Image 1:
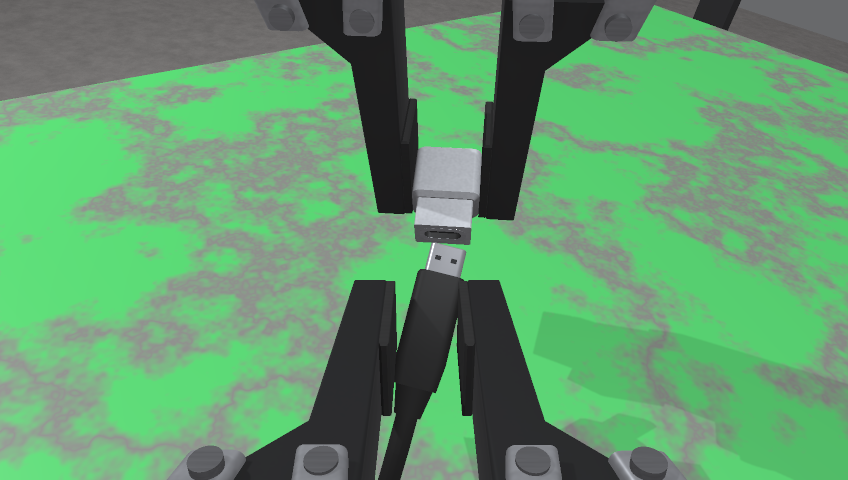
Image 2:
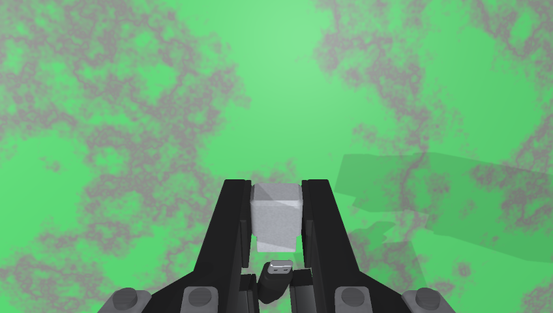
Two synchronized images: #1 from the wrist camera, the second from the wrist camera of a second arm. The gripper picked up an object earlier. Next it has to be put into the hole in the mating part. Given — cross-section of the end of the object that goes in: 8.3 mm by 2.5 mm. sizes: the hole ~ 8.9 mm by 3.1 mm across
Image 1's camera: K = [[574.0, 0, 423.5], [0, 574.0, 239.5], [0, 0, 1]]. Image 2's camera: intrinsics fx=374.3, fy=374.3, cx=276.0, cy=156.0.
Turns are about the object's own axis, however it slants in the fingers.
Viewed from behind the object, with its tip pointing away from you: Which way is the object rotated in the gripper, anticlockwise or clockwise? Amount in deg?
1 deg clockwise
